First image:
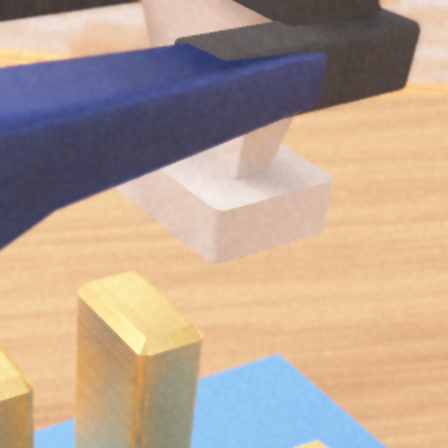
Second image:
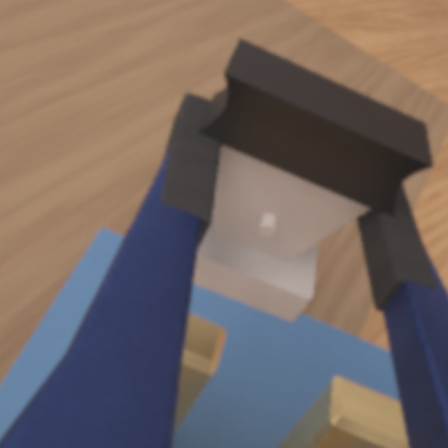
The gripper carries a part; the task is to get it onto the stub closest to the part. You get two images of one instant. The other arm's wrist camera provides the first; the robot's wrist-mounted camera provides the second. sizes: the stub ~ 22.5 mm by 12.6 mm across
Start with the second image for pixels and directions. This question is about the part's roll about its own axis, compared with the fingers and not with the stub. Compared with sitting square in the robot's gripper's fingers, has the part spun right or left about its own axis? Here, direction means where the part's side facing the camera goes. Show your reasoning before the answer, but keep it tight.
Across its bottom, its midline runs from (176, 235) to (300, 285)
Square in the fingers, that would run from (174, 242) to (300, 278)
So it's rolled about 8° left
Answer: Left
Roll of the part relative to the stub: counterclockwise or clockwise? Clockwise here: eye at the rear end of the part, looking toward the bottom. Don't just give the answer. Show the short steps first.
Across its bottom, its midline runs from (176, 235) to (300, 285)
Matched to the stub, that would run from (177, 234) to (300, 287)
So it's rolled about 2° counterclockwise
Answer: Counterclockwise
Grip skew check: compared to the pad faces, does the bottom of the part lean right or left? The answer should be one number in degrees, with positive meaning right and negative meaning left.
+1
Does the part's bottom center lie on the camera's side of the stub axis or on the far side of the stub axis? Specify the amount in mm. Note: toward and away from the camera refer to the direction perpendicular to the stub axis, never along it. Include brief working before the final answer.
The second image: bottom at (239, 261), stub at (179, 328)
The first image: bottom at (209, 204), stub at (139, 303)
Let g be the gap along the axis, d the offset away from the second image's camera, and s the offset to the right in the second image
s ≈ 4.2 mm
In the second image it looks 18.0 mm out along the axis: 0.59 g + 0.81 d - 0.02 s = 18.0
In the first image it looks 15.6 mm out along the axis: 0.85 g + 0.22 d - 0.49 s = 15.6
Solving: g = 18.5 mm, d = 8.9 mm
Answer: 8.9 mm to the far side
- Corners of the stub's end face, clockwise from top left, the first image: (89, 282), (133, 270), (192, 324), (146, 338)
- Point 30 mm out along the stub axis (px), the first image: (151, 128)
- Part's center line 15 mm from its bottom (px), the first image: (219, 109)
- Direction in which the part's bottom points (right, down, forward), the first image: [-0.04, 0.76, 0.65]
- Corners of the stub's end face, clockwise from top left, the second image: (149, 297), (221, 328), (211, 360), (135, 329)
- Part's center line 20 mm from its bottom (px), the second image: (274, 201)
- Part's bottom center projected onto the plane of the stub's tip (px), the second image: (211, 309)
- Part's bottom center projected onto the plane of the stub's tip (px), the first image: (198, 307)
